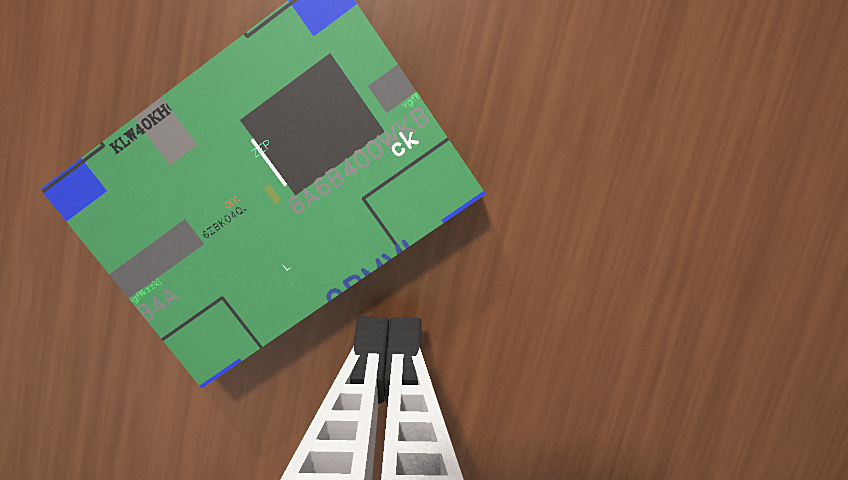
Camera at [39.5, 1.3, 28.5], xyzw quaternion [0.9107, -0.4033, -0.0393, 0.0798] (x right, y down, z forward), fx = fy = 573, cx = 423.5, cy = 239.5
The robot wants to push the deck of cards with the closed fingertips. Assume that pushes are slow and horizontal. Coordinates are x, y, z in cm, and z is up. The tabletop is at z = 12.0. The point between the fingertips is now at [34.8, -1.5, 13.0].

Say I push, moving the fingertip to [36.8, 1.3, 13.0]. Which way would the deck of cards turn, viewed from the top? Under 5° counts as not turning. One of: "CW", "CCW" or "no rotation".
CCW
